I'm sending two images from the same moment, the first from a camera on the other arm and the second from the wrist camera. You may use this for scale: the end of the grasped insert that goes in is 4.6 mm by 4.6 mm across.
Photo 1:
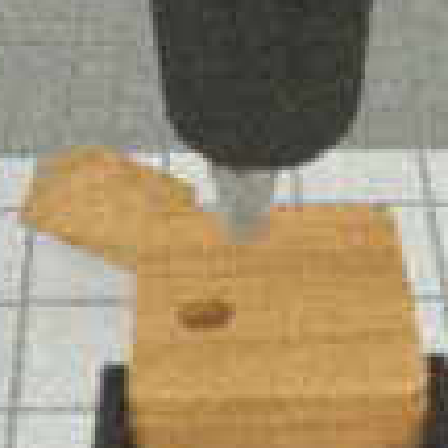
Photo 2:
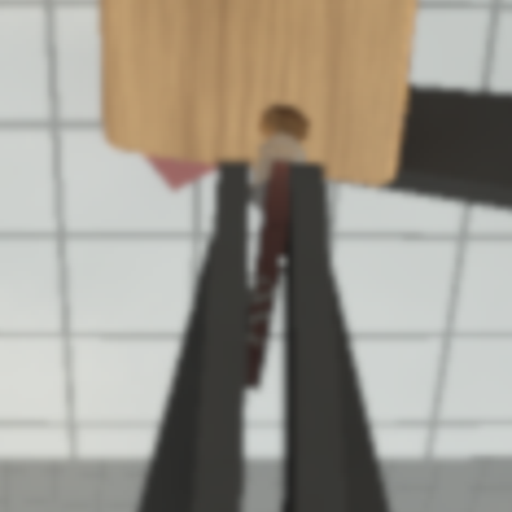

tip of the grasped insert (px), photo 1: (245, 237)
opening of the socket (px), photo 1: (204, 313)
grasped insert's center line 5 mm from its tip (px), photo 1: (244, 187)
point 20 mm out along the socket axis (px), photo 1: (195, 109)
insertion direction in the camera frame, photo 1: [0.04, 0.79, 0.61]
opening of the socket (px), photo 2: (284, 125)
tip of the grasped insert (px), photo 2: (282, 146)
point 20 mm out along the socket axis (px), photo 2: (250, 253)
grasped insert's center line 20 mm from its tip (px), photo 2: (264, 285)
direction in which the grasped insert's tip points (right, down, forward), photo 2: [0.13, -0.64, 0.76]
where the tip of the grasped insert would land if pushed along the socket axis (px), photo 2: (295, 96)
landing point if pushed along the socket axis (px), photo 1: (247, 318)
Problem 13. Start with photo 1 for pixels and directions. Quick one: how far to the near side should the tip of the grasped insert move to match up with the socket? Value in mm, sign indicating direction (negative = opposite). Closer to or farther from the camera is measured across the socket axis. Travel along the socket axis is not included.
-1.0
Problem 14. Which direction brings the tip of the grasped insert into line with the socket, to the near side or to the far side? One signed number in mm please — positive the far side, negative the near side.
+1.0
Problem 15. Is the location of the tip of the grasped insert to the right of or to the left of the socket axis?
right
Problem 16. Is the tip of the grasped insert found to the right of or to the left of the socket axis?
right
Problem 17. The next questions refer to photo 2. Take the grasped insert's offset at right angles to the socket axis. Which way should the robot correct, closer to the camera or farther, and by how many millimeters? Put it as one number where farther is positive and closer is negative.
+3.9 mm
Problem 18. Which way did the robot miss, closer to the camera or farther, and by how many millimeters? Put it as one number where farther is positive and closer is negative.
-3.9 mm
